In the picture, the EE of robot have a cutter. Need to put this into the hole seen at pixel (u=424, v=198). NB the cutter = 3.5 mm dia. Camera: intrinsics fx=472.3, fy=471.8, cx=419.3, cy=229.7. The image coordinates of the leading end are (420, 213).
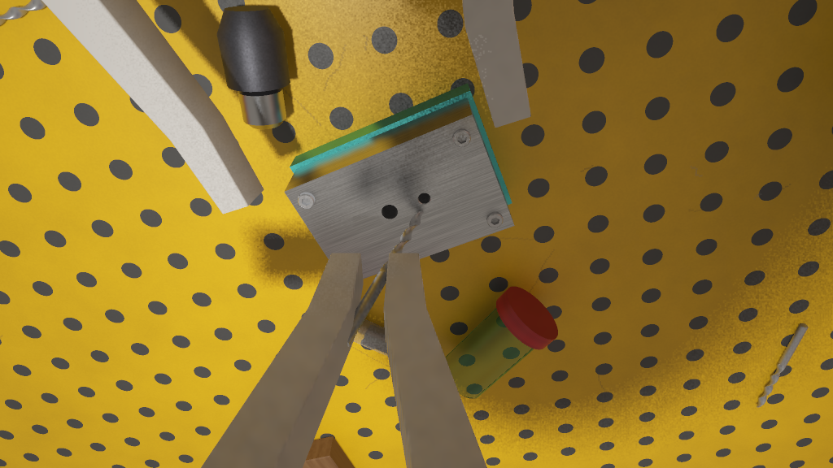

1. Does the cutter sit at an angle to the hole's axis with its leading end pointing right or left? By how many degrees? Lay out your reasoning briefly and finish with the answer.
Leading end at (420, 213)
50 mm back along its center line: (357, 318)
If it were straight, that would be at (420, 313)
The difference has a component of 64.3 px left
At about 3.89 px/mm, that's 64.3 / 3.89 = 16.5 mm
Its rear end leans asin(16.5 / 50) = 19° that way, so its leading end points right
So: right, 19°
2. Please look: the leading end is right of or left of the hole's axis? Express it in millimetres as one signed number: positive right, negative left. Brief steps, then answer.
Leading end at (420, 213), hole at (424, 198)
Gap along the axis ≈ 0.6 mm
Pushed straight in, it lands at (420, 212)
Its miss has a component of 4.1 px left
Scale that way ≈ 2.95 px/mm
Offset = 4.1 / 2.95 = 1.4 mm
So: -1.4
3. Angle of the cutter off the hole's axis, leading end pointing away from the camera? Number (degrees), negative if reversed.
-5
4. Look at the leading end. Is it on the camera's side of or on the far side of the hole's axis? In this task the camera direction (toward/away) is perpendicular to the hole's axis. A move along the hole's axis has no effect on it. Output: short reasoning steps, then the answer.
Leading end at (420, 213), hole at (424, 198)
Gap along the axis ≈ 0.6 mm
Pushed straight in, it lands at (420, 212)
Its miss has a component of 13.9 px away from the camera
Scale that way ≈ 2.57 px/mm
Offset = 13.9 / 2.57 = 5.4 mm
So: far side
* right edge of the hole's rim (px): (430, 198)
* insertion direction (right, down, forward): [0.00, -0.53, 0.85]
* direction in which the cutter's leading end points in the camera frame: [0.33, -0.58, 0.75]
